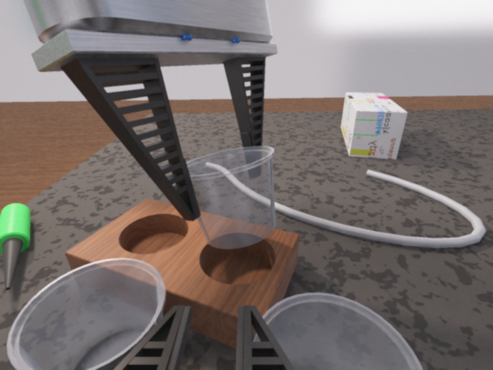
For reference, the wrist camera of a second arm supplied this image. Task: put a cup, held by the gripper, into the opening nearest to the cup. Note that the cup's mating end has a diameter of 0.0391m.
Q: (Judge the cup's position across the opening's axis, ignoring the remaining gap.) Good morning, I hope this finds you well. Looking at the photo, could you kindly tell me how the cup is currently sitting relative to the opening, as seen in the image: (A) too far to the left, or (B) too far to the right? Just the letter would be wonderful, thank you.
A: B
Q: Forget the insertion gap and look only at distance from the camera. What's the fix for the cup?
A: Move it toward the camera.
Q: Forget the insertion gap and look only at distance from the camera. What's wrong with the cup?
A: Too far from the camera.
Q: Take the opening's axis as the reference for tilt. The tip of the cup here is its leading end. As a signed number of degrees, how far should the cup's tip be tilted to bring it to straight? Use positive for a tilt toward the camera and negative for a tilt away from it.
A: -9.5°
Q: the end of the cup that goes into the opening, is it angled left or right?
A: right
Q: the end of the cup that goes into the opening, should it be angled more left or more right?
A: left
